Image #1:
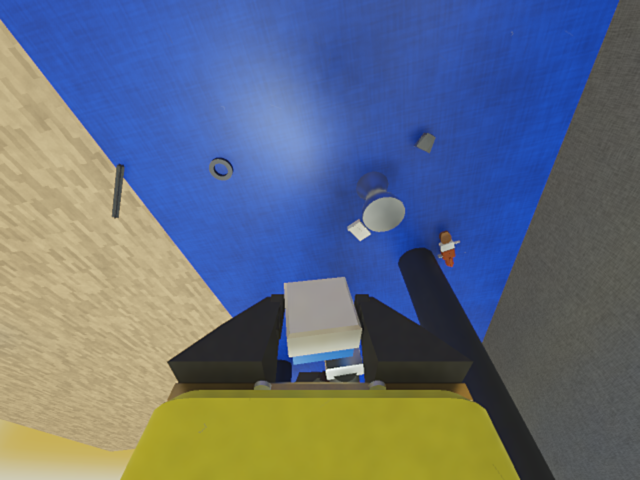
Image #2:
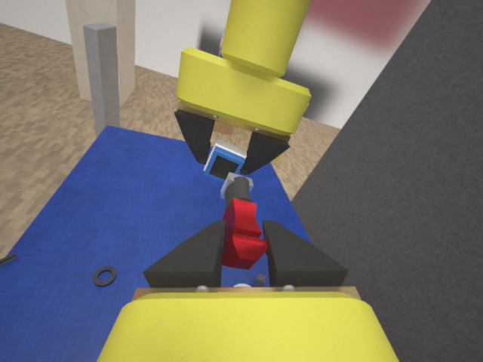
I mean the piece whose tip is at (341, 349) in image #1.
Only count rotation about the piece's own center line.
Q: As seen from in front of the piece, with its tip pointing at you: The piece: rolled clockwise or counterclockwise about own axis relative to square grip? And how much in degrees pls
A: counterclockwise, 24 deg
